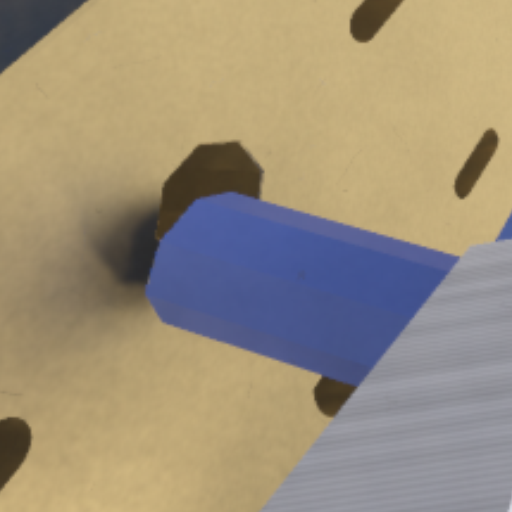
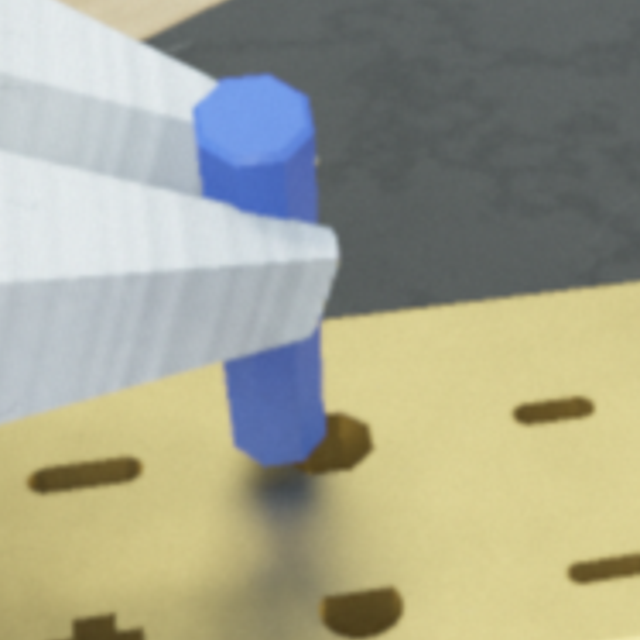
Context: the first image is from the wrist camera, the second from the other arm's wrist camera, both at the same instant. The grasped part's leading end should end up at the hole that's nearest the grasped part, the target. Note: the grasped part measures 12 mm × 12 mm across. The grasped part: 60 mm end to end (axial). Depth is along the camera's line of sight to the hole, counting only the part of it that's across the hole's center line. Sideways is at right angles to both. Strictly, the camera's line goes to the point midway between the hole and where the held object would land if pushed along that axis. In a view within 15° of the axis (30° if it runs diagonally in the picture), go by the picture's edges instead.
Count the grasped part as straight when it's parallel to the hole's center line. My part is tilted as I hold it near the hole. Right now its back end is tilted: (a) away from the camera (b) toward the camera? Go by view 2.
b
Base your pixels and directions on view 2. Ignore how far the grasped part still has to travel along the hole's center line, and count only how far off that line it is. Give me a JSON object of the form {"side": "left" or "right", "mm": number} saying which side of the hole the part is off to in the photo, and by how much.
{"side": "left", "mm": 6.2}
